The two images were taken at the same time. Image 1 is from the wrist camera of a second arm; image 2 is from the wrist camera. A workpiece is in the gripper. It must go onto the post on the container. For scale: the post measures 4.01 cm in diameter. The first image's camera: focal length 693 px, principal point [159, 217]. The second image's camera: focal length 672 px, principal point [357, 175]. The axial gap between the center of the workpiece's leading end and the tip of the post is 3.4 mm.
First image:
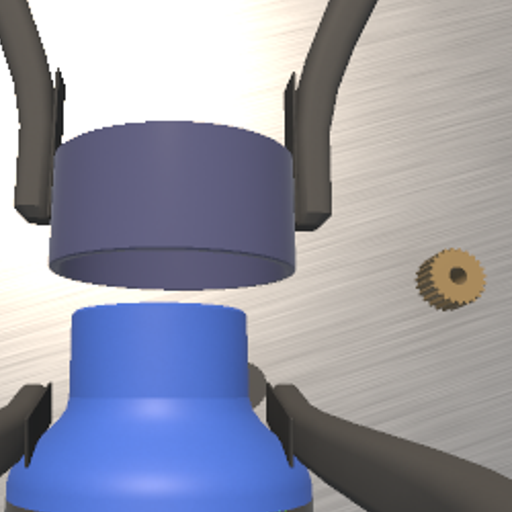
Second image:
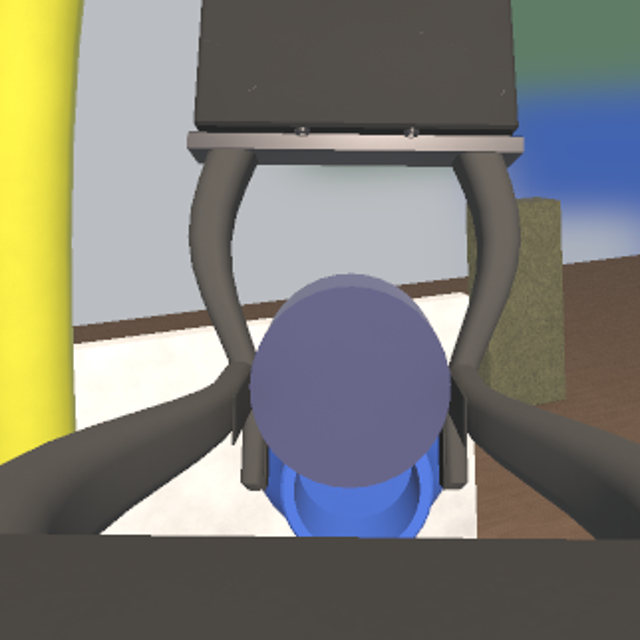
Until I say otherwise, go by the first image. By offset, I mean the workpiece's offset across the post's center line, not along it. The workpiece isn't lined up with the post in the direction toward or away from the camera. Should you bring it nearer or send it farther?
Farther

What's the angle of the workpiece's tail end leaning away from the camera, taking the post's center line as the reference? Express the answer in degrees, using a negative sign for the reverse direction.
0

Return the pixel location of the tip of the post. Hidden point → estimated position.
[159, 312]

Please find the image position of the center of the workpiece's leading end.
[171, 273]

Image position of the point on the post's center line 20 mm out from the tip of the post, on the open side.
[159, 228]

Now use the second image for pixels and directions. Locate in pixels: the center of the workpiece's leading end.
[350, 361]

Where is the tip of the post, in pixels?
[357, 490]

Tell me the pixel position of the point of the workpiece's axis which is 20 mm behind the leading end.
[350, 385]

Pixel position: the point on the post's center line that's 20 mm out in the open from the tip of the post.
[360, 530]

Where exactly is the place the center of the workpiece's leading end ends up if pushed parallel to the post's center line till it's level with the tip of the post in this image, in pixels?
[349, 358]

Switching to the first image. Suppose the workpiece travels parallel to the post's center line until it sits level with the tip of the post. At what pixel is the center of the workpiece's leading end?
[171, 291]

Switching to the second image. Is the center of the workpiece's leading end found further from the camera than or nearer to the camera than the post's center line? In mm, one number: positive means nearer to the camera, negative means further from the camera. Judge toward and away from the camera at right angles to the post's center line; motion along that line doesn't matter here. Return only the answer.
34

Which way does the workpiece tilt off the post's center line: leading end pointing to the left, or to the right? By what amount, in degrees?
Right, 1°
